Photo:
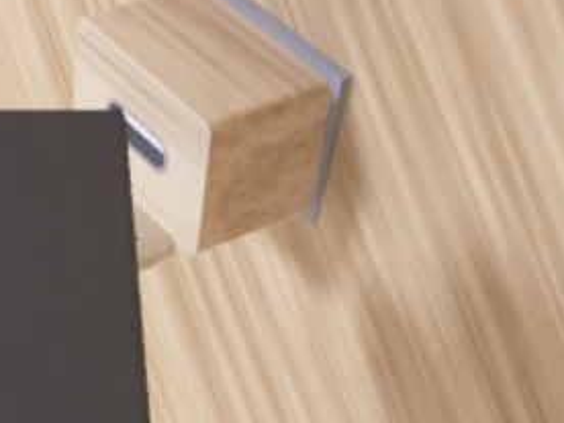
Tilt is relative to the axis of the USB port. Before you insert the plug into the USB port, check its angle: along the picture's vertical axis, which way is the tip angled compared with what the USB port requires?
Up
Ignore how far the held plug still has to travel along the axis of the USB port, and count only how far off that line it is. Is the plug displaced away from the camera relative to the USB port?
No
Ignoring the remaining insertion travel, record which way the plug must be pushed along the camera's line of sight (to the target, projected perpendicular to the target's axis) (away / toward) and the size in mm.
Away, 8.5 mm
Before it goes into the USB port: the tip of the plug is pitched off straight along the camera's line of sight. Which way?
Away from the lens
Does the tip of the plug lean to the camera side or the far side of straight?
It leans to the far side, by 11°.
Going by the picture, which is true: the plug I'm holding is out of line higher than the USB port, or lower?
lower
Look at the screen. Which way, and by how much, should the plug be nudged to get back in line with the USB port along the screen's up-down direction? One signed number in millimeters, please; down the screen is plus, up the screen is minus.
-7.2 mm
